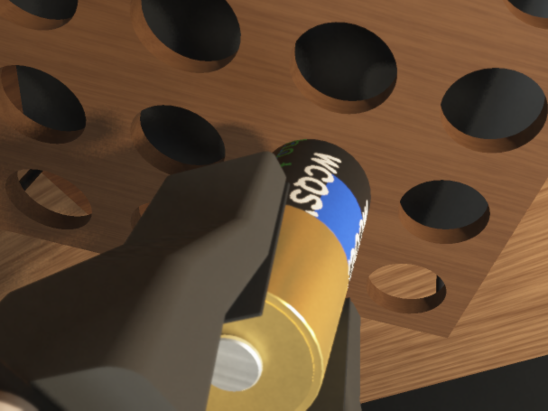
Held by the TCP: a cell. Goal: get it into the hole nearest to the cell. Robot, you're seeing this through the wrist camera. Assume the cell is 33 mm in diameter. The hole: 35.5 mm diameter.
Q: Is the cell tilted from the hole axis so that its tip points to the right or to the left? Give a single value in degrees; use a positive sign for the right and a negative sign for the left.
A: 6
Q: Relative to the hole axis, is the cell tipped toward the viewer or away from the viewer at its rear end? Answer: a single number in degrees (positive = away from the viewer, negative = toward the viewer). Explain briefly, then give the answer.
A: If it were straight, the cell would be seen about 48° from end-on
It's seen about 32° from end-on
Its rear end leans 48 - 32 = 16° toward the viewer, so its tip points away from the viewer
Final answer: -16
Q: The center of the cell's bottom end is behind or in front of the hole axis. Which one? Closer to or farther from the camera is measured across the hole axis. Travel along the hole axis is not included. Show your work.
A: Tip at [313, 191], hole at [343, 70]
Gap along the axis ≈ 37.1 mm
Pushed straight in, it lands at [336, 112]
Its miss has a component of 42.4 px away from the viewer
Scale that way ≈ 2.4 px/mm
Offset = 42.4 / 2.4 = 17.7 mm
Final answer: Behind
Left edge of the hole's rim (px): [290, 54]
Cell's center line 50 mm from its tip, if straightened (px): [263, 367]
